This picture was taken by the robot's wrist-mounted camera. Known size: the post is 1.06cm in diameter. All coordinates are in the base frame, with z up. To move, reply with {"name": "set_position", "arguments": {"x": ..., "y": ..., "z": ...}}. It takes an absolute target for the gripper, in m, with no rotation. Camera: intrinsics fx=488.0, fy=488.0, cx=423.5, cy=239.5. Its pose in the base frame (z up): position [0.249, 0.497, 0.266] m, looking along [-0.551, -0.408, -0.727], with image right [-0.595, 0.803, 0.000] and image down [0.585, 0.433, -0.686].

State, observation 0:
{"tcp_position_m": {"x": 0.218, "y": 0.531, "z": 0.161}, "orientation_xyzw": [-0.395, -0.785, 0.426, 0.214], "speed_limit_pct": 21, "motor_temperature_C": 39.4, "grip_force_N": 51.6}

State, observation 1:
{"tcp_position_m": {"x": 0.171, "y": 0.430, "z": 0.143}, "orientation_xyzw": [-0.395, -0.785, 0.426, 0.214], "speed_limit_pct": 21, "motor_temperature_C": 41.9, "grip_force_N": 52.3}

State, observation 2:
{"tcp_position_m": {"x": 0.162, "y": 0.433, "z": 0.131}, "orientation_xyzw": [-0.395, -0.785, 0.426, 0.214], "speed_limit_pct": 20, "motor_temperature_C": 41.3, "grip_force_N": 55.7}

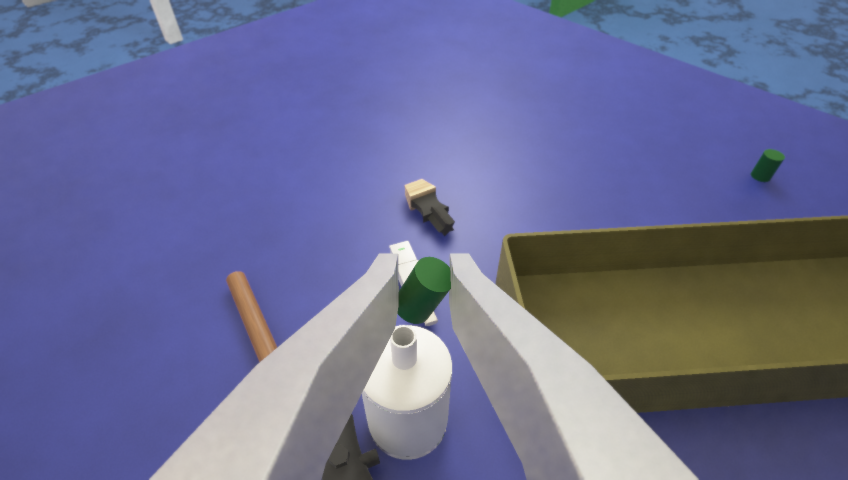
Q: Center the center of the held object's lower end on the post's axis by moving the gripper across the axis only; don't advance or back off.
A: {"name": "set_position", "arguments": {"x": 0.163, "y": 0.429, "z": 0.131}}
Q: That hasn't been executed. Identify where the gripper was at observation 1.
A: {"x": 0.171, "y": 0.430, "z": 0.143}
